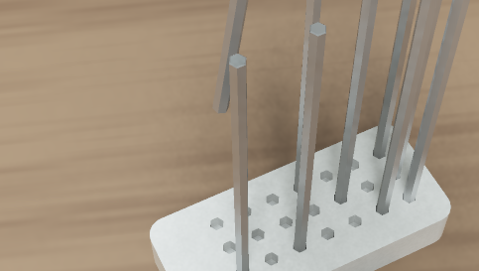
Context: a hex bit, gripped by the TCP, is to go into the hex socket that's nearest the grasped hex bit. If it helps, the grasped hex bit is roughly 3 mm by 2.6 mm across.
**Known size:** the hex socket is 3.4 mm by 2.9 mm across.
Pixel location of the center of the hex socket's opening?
(229, 247)
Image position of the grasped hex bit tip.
(220, 108)
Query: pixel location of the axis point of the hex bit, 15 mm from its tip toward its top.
(230, 51)
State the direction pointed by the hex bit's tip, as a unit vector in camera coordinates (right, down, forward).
[-0.11, 0.63, 0.77]
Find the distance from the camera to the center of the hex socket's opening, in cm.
21.8 cm
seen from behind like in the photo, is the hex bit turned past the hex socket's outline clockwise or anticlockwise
clockwise
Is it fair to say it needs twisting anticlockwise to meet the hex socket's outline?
Yes
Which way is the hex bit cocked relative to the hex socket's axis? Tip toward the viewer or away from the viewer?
toward
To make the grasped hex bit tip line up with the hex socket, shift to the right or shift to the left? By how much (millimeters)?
0.5 mm right
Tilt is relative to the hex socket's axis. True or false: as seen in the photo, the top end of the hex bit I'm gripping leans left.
False
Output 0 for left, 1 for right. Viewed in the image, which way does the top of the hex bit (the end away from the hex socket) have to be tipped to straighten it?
0
